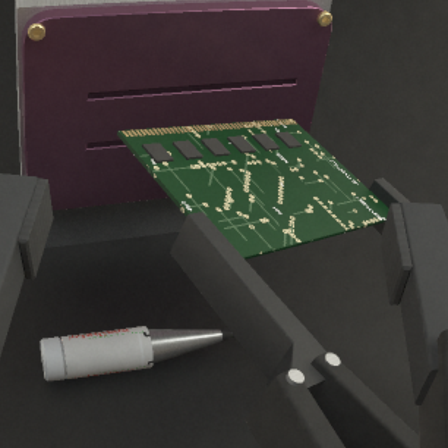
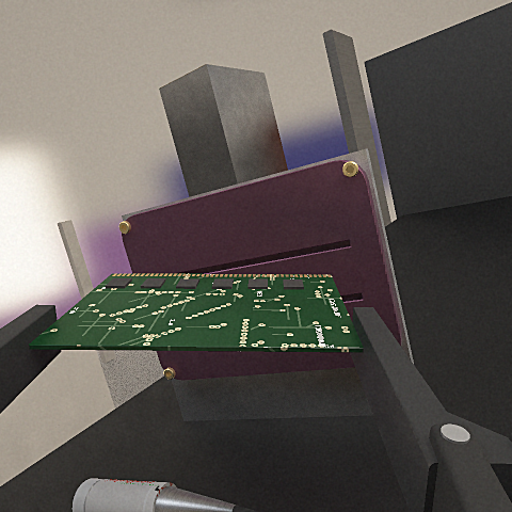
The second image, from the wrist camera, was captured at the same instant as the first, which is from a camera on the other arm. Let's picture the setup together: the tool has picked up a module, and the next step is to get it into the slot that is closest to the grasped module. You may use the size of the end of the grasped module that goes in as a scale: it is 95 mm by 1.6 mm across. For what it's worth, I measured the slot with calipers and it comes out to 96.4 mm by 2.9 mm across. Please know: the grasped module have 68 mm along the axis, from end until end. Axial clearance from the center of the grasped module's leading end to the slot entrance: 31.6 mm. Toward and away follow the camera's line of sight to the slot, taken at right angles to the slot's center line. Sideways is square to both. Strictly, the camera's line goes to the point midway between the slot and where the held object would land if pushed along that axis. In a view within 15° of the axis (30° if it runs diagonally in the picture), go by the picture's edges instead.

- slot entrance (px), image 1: [196, 88]
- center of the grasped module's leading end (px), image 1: [213, 125]
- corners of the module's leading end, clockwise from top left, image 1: [123, 130], [288, 118], [286, 121], [122, 133]
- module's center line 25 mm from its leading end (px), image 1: [251, 163]
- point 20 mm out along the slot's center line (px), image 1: [211, 113]
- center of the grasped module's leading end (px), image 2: [221, 275]
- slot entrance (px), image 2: [254, 261]
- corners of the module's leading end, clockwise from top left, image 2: [117, 273], [325, 274], [325, 277], [118, 276]
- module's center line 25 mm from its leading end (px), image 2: [213, 295]
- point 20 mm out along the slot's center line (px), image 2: [238, 272]
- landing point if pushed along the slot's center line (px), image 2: [248, 258]
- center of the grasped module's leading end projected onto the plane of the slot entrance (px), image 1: [190, 85]
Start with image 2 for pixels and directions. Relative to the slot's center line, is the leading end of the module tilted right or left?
left
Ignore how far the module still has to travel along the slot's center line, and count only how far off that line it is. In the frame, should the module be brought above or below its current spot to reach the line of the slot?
Below
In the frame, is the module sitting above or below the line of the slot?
Above
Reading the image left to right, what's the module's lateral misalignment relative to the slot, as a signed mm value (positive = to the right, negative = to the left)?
-3 mm
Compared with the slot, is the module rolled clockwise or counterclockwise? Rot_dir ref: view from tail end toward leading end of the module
clockwise
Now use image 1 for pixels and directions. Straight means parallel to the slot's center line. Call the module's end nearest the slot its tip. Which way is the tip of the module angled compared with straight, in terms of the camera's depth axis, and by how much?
Toward the camera, 14.8°
